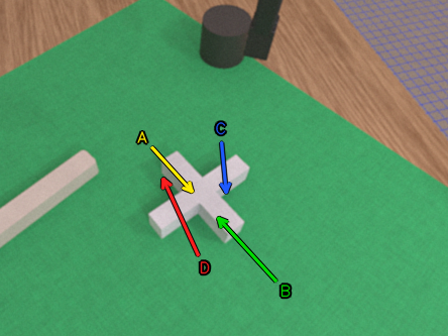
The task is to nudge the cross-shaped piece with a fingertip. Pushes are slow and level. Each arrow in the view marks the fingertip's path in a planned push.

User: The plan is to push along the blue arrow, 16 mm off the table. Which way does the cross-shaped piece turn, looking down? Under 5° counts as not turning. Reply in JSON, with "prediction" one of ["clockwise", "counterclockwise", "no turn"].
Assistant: {"prediction": "clockwise"}
